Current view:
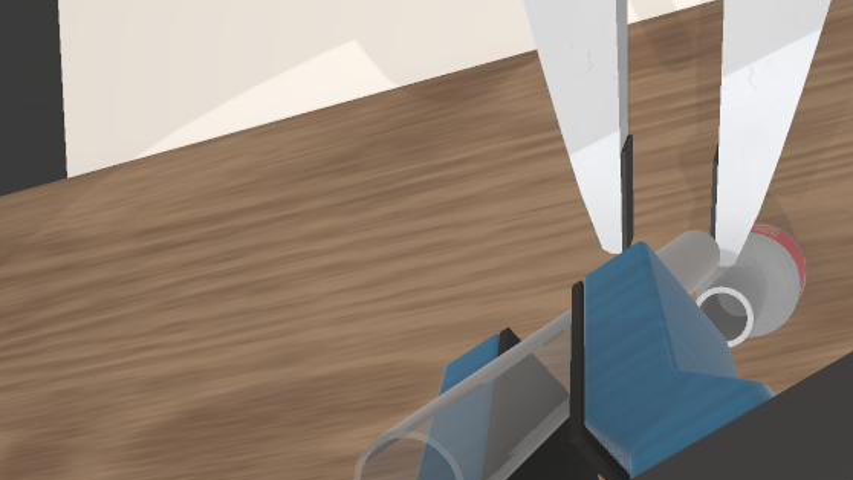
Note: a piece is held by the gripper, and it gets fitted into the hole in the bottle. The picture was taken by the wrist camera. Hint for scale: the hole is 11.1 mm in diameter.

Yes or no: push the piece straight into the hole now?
No. Shift the piece 2 mm right and 17 mm toward the bottom of the picture. Then slide it straight in.

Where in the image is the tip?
(696, 254)

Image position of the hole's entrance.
(722, 317)

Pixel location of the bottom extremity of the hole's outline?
(722, 341)

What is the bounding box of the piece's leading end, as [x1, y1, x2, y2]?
[672, 230, 720, 278]

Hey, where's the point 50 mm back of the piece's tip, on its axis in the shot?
(643, 297)

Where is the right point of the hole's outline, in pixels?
(747, 318)

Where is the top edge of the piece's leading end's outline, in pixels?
(696, 230)

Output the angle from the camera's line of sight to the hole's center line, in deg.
13.8°

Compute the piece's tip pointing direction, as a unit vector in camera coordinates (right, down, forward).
[0.26, -0.07, 0.96]

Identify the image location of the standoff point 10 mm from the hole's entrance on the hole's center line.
(715, 326)

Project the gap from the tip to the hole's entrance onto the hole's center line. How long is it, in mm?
Unclear from nearly end-on: probably 11 to 37 mm. A side view would settle it.

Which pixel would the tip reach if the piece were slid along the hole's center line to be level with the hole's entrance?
(713, 240)

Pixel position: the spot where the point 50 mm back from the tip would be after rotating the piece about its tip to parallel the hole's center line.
(643, 297)

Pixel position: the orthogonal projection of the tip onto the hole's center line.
(706, 339)

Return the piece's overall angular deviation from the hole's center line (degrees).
0.0°

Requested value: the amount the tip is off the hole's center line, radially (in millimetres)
17 mm
